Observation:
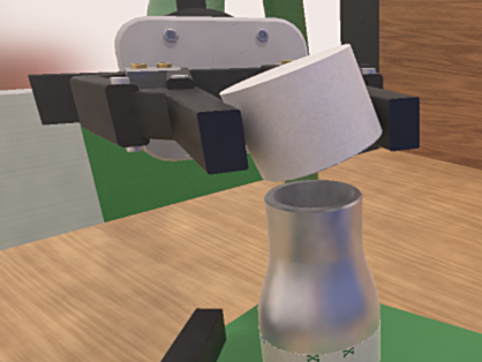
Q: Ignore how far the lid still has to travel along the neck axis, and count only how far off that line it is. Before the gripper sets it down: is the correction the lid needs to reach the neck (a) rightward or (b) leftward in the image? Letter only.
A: b

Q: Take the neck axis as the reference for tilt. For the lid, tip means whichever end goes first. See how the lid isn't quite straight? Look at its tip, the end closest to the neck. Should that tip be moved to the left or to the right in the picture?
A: Left

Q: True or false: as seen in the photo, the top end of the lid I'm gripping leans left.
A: True

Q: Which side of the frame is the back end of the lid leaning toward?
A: Left

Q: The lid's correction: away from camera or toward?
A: Away from the camera.
